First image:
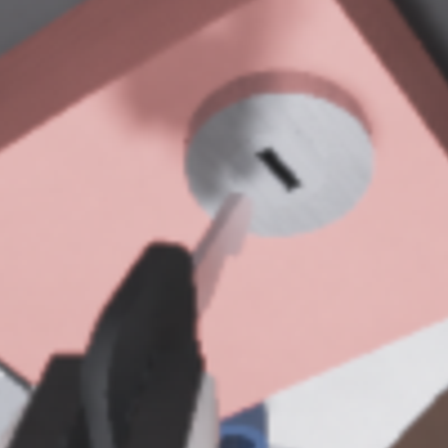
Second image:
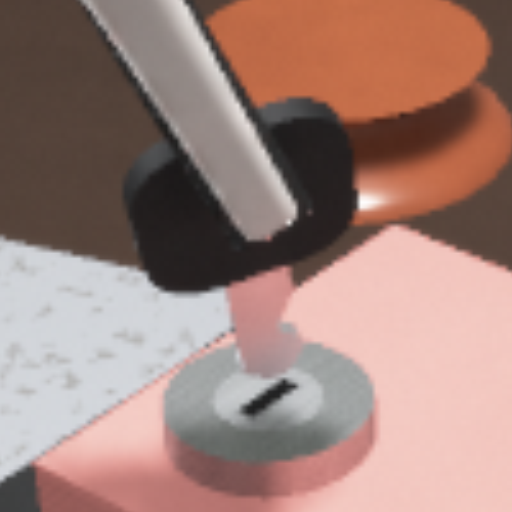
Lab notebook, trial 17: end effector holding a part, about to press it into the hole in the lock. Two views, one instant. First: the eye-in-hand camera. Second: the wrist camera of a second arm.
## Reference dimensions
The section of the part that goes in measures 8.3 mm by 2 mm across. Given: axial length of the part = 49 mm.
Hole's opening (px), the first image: (279, 169)
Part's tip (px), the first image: (245, 206)
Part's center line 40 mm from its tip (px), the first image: (131, 393)
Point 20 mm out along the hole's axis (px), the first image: (285, 268)
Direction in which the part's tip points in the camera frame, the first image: [0.25, -0.63, 0.74]
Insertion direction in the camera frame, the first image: [-0.09, -0.77, 0.63]
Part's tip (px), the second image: (275, 370)
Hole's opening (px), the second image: (268, 398)
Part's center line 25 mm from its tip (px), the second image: (253, 254)
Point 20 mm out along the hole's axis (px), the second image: (260, 268)
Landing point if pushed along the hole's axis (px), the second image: (278, 419)
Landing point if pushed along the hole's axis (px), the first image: (244, 170)
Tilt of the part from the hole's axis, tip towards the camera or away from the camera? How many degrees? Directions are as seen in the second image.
Away, 22°
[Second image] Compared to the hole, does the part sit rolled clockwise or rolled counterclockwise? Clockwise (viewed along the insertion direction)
Clockwise
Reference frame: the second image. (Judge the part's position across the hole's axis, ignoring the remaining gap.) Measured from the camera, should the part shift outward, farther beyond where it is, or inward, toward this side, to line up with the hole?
Outward
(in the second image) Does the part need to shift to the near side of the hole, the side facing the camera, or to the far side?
far
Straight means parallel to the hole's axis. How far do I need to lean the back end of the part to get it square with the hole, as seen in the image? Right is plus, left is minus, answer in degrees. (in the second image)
4°
